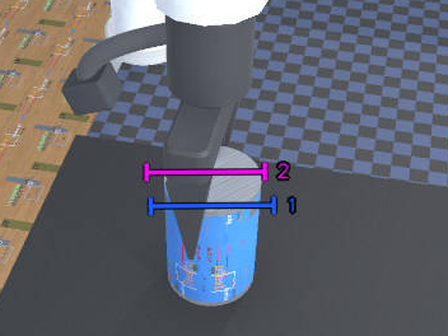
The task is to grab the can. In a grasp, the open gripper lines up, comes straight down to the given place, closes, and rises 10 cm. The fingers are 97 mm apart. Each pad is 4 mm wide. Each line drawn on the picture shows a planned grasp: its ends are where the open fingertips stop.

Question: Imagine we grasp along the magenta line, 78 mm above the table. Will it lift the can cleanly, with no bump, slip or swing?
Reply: No
